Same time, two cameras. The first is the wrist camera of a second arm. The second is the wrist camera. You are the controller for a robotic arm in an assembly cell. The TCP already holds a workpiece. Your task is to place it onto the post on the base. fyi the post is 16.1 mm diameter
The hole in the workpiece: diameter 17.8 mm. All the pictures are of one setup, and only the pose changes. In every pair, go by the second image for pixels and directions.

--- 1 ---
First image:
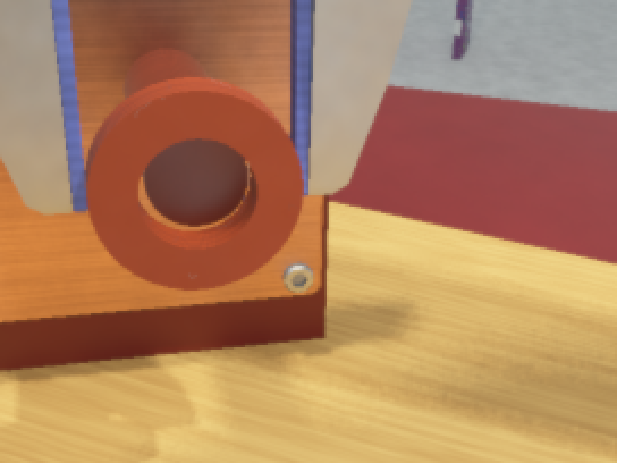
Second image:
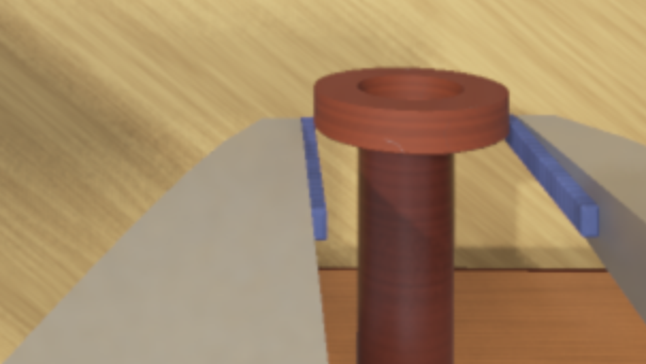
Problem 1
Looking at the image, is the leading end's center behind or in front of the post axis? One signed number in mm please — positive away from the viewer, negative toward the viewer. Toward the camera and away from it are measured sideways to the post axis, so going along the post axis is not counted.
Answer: -0.2
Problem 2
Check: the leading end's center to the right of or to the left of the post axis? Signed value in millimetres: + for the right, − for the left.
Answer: 0.7

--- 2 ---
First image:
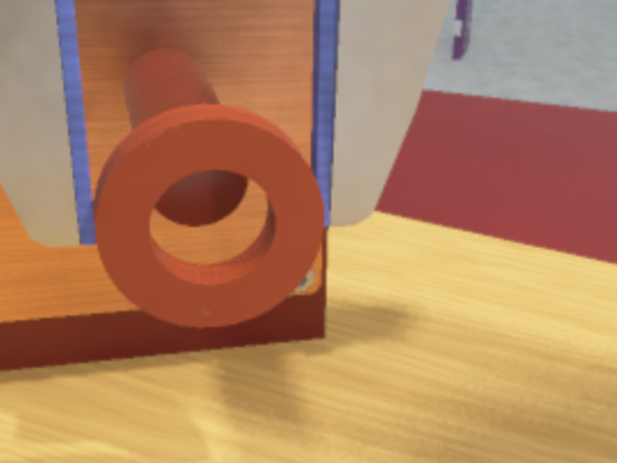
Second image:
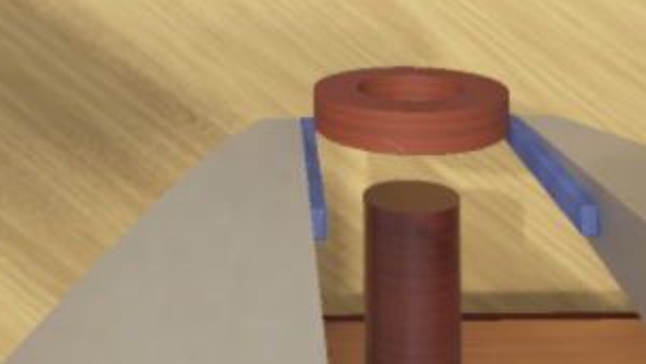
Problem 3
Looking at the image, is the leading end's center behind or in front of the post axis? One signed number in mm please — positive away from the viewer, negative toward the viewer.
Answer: 0.0
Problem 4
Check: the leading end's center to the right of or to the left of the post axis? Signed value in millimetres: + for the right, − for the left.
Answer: 0.0
